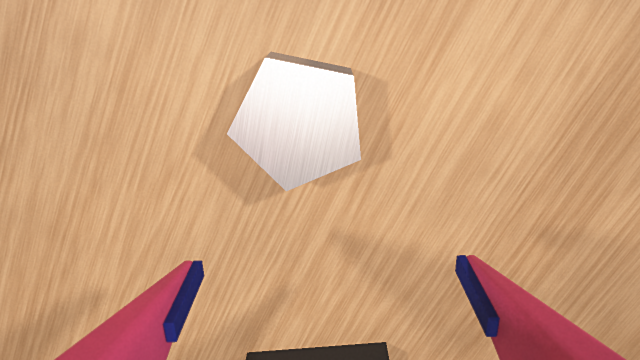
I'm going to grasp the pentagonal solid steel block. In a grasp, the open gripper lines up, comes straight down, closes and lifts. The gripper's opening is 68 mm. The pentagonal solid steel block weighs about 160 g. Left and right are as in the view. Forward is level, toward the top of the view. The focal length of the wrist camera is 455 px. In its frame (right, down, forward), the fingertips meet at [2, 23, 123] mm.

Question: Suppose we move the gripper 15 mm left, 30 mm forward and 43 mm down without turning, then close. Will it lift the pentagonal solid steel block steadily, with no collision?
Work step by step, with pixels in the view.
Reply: Open fingertips: [180, 118] and [384, 113]
Their height above the table: 10 mm
Way in: clear.
The fingers overlap it by 6 mm from their tips.
Width at the pads: 41 mm
Once gripped, the pads press on it about 20° from head-on.
Weight: about 160 g
Center of mass: [299, 119], 2 mm horizontally from the middle of where it's gripped
The pads can hold that.
Answer: Yes

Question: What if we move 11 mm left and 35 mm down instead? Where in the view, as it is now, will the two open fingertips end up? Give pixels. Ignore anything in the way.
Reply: [196, 210] and [395, 206]

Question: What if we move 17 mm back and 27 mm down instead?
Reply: [227, 267] and [428, 263]
